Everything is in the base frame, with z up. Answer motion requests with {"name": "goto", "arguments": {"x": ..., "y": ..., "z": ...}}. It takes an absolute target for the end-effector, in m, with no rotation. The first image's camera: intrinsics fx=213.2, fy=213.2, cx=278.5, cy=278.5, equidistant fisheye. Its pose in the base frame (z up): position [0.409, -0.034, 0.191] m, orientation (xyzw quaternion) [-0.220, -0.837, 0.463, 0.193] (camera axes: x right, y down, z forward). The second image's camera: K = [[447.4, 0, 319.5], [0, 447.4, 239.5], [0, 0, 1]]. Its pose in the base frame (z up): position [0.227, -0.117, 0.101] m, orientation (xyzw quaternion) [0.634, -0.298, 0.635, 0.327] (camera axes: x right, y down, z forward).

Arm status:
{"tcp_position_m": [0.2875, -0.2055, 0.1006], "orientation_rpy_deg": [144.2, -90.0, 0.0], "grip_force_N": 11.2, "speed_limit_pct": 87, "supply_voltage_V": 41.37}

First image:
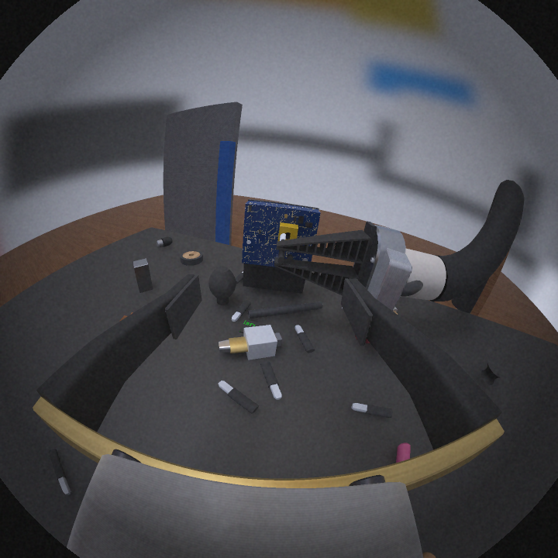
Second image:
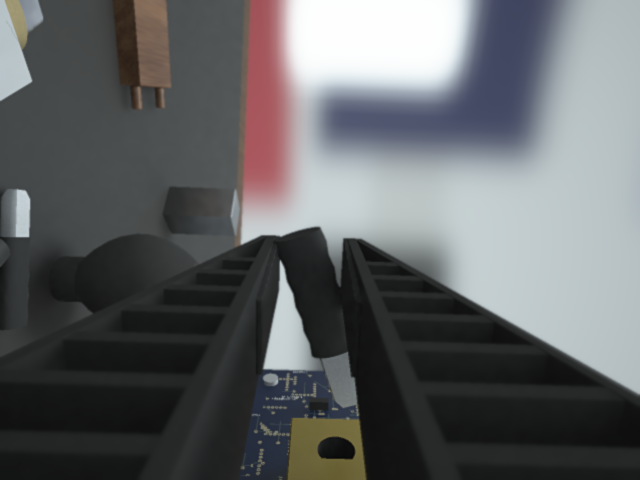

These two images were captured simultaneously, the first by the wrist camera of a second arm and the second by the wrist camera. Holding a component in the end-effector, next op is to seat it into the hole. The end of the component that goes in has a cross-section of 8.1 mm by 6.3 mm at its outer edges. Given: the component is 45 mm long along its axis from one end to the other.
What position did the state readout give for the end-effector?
[0.2875, -0.2055, 0.1006]
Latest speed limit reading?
87%
